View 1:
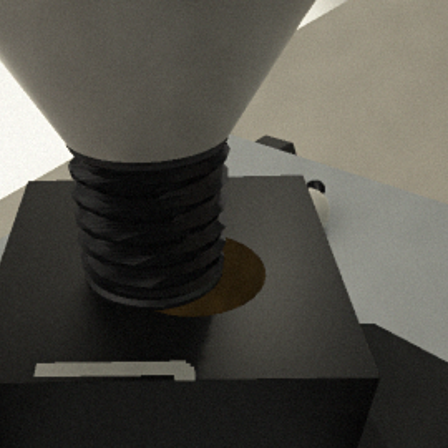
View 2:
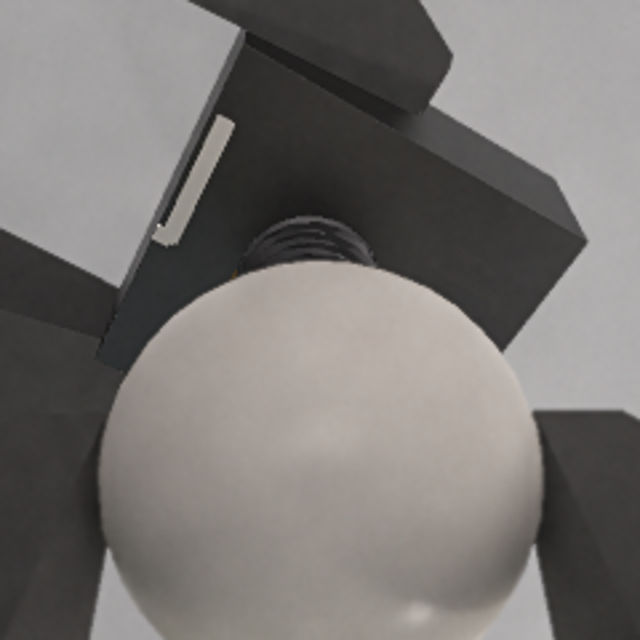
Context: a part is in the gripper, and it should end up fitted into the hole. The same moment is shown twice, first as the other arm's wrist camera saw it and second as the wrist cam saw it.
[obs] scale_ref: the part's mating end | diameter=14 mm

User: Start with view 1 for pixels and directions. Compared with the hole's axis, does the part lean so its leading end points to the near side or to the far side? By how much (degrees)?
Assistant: Near side, 2°
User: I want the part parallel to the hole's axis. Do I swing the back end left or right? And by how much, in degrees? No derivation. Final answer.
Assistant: Right, 1°
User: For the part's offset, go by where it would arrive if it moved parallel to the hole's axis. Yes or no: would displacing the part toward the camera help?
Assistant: No
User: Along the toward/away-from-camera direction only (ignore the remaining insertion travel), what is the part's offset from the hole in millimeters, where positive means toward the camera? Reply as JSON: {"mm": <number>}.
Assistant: {"mm": 0.7}
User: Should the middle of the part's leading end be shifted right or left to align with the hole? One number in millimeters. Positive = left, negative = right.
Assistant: -3.7
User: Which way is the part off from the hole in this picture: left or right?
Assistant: left
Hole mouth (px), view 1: [191, 270]
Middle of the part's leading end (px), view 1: [153, 272]
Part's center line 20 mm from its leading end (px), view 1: [142, 47]
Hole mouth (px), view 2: [296, 313]
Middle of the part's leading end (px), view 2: [308, 281]
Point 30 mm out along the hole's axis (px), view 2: [289, 506]
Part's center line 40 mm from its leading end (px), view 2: [324, 564]
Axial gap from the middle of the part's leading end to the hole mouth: 0.4 mm
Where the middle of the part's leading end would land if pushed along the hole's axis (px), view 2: [308, 279]
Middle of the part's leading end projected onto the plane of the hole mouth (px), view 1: [153, 275]
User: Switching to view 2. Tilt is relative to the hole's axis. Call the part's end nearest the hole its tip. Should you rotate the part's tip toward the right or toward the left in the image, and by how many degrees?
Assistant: Toward the right, 2°
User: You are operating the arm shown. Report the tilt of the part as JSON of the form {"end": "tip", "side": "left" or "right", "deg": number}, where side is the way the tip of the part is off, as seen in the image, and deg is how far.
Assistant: {"end": "tip", "side": "left", "deg": 2}
